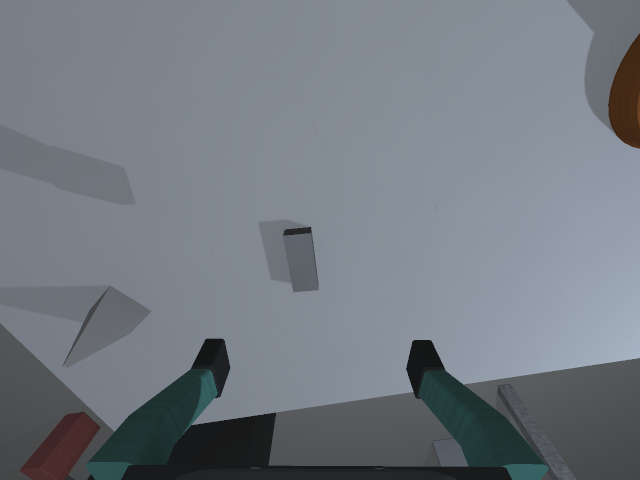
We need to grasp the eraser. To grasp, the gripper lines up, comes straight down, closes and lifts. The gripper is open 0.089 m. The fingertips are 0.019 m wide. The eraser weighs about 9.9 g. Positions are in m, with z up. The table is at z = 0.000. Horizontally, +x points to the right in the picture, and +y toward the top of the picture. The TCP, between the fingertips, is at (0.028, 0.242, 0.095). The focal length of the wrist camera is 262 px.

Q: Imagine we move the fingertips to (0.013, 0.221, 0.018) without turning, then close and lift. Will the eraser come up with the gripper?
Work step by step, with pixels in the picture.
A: Open fingertips: (244, 290) and (356, 291)
Their height above the table: 0.018 m
Way in: clear.
Between the pads: nothing. They close 0.006 m short of it.
Answer: No

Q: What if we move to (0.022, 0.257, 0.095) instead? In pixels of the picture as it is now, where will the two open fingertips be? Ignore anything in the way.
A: (209, 330) and (400, 331)

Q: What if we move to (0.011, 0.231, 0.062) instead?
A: (220, 321) and (363, 322)

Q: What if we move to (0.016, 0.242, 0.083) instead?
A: (214, 334) and (380, 335)

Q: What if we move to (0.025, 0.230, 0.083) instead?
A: (232, 349) and (393, 350)
